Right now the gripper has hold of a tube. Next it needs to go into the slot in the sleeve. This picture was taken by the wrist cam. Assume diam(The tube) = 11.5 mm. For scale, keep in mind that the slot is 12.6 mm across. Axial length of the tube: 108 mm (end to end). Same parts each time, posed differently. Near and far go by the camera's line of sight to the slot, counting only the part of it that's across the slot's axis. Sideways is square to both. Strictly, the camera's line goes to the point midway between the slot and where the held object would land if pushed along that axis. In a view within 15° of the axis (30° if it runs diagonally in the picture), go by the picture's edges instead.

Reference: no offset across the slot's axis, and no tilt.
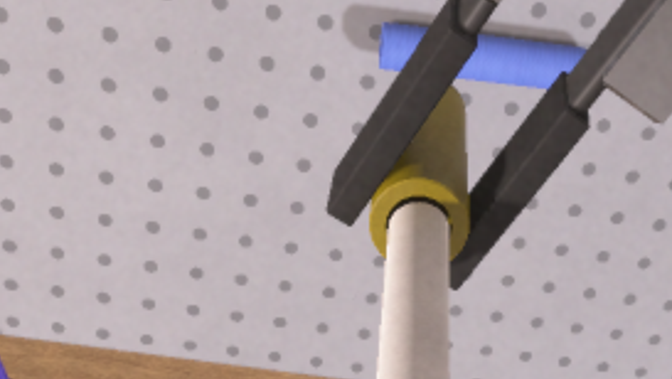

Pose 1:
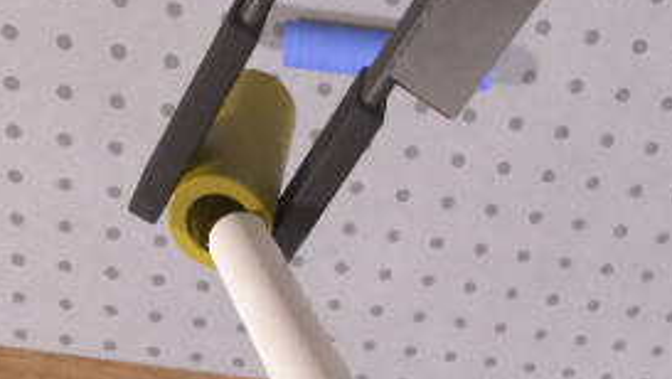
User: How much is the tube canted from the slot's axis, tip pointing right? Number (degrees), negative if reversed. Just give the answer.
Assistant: -19.8
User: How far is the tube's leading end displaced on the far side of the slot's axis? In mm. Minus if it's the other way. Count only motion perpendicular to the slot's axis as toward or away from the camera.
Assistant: 0
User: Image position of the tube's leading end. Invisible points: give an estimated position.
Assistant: [238, 239]
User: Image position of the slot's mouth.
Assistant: [219, 225]

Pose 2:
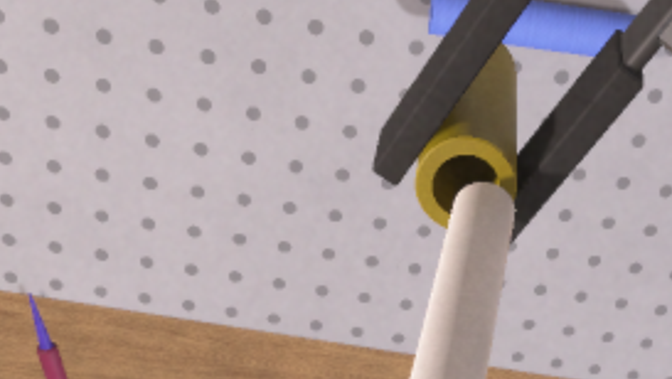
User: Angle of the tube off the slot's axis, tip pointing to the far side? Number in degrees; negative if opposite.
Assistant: -2.5
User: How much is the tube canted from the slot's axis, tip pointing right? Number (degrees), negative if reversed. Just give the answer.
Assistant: +5.2
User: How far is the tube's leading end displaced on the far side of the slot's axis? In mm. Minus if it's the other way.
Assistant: +2
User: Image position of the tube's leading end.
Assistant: [484, 208]
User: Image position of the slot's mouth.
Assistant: [465, 186]

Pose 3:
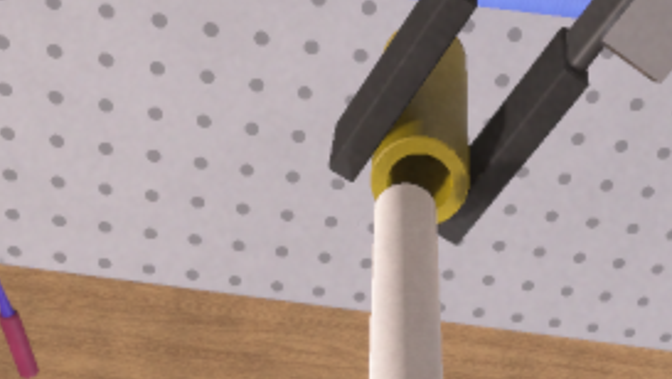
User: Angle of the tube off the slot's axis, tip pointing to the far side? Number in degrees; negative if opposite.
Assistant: +1.4
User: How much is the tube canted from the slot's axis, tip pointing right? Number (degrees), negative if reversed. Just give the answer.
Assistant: -1.6
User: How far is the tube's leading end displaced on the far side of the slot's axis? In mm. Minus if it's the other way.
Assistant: 0
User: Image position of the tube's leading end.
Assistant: [405, 209]
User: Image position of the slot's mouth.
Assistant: [419, 183]

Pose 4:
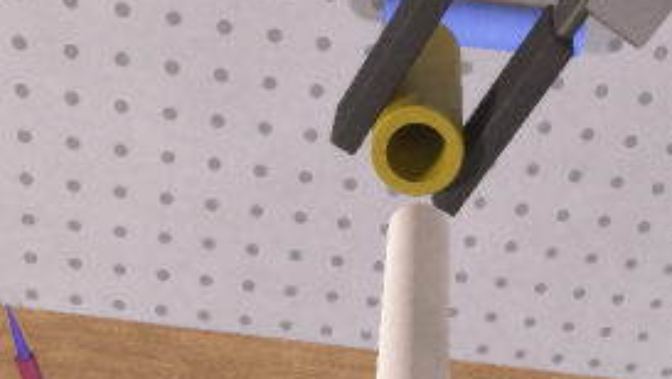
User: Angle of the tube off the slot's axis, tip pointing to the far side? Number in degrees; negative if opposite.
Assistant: 0.0
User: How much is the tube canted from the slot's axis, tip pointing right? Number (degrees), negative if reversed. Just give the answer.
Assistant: 0.0
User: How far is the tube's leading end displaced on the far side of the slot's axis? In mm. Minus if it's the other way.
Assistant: +4
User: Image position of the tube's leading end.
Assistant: [418, 228]
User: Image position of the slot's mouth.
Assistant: [416, 153]

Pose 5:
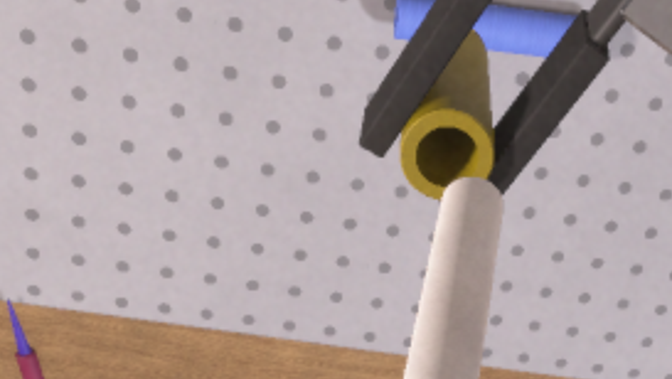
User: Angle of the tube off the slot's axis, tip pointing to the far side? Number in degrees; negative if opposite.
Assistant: -4.0
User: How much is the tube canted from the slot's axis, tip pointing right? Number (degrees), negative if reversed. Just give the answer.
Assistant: +6.4
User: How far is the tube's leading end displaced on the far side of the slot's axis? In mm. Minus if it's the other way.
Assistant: -1
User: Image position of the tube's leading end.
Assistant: [473, 202]
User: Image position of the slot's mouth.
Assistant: [447, 157]

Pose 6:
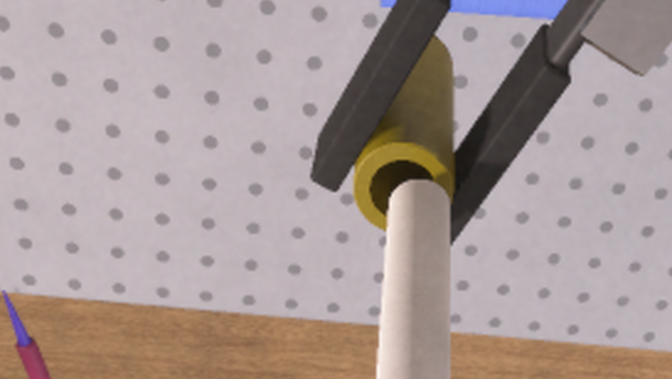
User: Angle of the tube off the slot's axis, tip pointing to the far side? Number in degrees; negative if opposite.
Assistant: 0.0
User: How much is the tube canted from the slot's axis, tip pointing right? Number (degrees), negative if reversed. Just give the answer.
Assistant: 0.0
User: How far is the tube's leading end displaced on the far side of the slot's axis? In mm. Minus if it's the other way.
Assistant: 0
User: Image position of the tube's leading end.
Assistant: [419, 204]
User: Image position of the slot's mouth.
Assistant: [403, 191]

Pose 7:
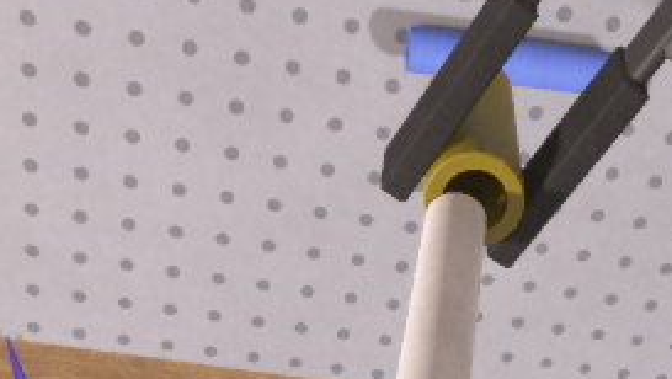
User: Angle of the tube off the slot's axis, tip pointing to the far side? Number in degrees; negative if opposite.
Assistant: -2.6
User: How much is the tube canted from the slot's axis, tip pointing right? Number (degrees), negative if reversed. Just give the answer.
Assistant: +4.5
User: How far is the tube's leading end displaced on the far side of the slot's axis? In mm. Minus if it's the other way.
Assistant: +2
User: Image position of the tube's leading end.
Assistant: [456, 218]
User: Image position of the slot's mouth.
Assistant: [474, 201]
